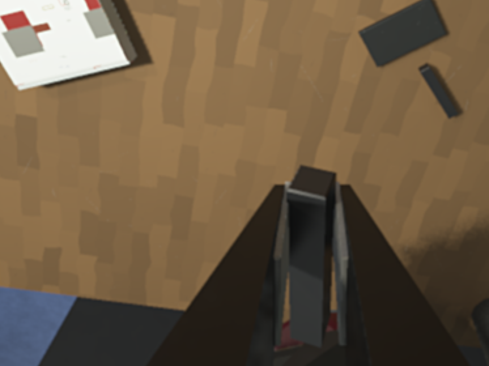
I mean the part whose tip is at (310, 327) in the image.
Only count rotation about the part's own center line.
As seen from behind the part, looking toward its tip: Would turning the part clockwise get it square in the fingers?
No

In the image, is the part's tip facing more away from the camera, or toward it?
Away

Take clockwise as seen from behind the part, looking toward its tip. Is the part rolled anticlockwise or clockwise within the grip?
Clockwise

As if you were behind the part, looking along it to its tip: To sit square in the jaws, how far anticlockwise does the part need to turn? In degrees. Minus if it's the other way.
18
